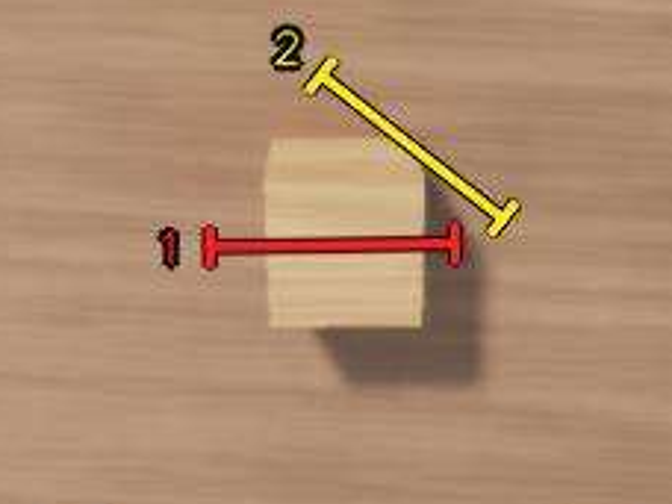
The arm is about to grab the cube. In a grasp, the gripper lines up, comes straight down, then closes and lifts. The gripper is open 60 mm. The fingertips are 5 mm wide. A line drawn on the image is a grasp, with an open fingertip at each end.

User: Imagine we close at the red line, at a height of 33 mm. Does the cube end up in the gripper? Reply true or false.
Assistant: true
